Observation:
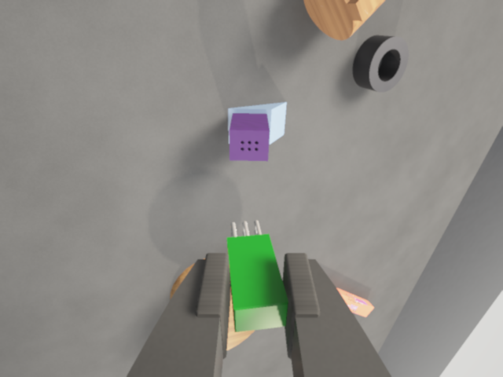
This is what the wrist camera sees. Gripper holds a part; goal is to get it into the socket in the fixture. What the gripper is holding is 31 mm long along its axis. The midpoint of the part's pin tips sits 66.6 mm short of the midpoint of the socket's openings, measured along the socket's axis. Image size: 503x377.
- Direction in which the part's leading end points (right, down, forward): [-0.13, -0.51, 0.85]
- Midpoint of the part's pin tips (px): (244, 227)
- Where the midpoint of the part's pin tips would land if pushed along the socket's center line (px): (247, 144)

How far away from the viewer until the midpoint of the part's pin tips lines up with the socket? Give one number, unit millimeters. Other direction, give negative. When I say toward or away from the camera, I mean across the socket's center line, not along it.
1

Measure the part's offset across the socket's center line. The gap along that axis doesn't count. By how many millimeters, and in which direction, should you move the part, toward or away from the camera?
1 mm away from the camera

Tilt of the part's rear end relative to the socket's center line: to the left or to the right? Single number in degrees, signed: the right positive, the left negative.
8

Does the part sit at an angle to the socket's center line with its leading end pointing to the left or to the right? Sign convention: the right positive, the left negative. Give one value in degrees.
-8
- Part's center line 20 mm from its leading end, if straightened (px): (242, 278)
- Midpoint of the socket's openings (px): (249, 146)
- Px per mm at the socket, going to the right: 2.0

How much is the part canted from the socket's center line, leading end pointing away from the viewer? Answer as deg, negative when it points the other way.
-1
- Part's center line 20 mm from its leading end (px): (253, 278)
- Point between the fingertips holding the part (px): (256, 275)
